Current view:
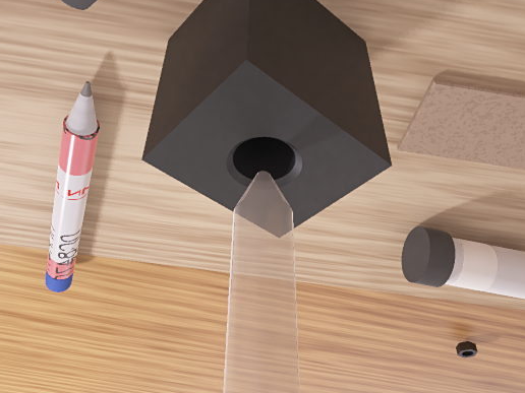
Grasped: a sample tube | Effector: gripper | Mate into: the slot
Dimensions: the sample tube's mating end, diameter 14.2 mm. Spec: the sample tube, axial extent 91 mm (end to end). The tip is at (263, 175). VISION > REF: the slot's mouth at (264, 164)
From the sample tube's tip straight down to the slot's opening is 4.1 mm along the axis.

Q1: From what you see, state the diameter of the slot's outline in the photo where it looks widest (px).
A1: 63 px
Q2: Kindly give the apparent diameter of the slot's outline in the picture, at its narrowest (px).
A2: 44 px
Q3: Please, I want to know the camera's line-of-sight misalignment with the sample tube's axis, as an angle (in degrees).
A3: 46.7°
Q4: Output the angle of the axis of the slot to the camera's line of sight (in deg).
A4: 45.5°
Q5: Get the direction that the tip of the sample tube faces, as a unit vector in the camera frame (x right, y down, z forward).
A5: [0.05, -0.72, 0.69]
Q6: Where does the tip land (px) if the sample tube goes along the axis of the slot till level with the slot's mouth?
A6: (263, 164)
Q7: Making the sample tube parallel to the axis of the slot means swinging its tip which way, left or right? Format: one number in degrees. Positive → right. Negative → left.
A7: 0.0
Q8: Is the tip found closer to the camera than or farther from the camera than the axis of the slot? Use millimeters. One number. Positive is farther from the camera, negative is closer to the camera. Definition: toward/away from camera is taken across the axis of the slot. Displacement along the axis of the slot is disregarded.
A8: 0
